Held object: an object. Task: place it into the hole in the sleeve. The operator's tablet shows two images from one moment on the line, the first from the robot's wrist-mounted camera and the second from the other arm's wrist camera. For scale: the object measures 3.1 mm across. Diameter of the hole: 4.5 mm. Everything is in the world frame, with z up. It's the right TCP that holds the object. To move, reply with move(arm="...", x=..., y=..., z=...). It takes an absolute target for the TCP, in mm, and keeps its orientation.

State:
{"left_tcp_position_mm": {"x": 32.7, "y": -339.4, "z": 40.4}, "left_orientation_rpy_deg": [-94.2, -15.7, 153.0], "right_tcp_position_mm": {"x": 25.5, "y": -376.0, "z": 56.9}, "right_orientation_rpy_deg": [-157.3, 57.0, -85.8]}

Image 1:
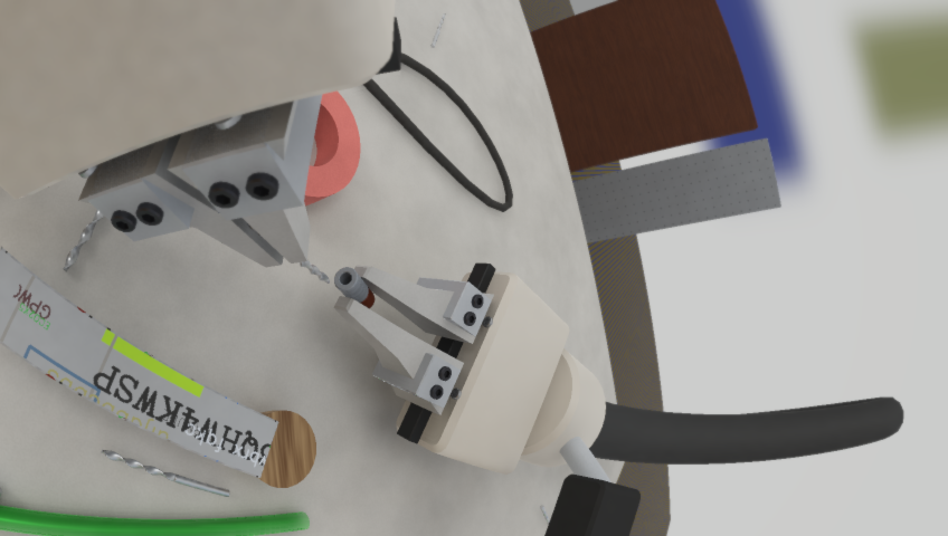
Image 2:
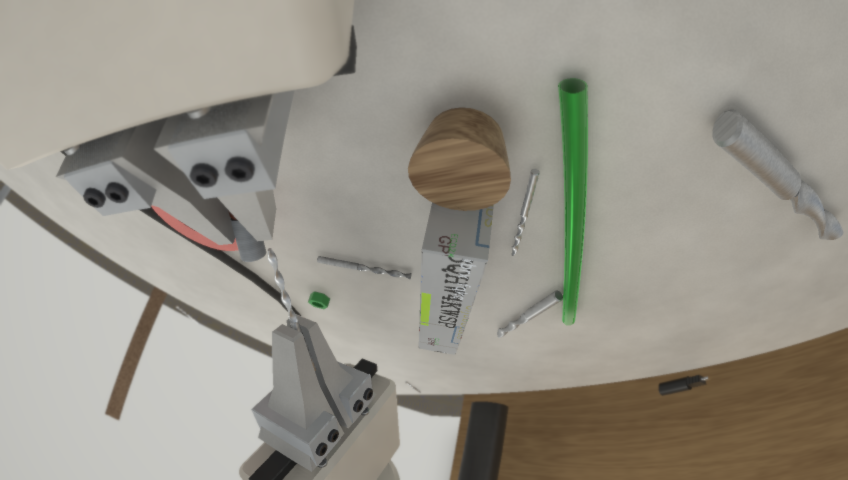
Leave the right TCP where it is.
move(arm="right", x=25.5, y=-376.0, z=56.9)
